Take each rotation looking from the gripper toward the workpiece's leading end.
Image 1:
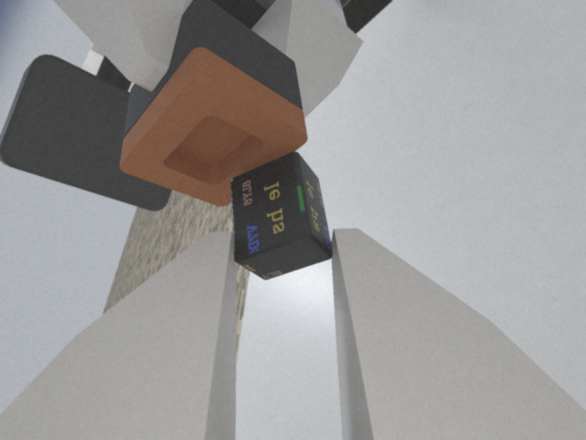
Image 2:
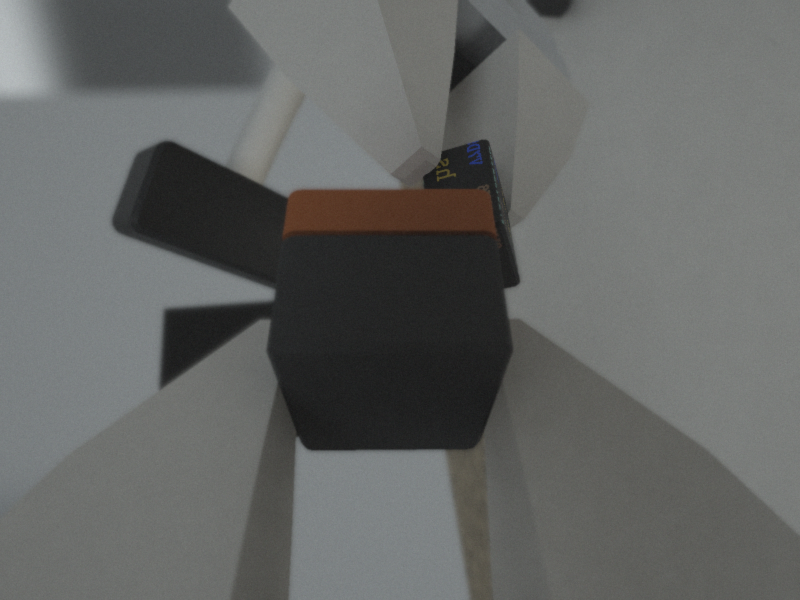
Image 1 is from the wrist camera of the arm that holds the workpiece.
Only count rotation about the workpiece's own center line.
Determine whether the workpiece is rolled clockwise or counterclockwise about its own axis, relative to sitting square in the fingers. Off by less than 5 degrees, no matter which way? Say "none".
Counterclockwise

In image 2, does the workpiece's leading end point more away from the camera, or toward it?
Toward

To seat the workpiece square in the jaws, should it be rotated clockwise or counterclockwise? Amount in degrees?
27.2 degrees clockwise
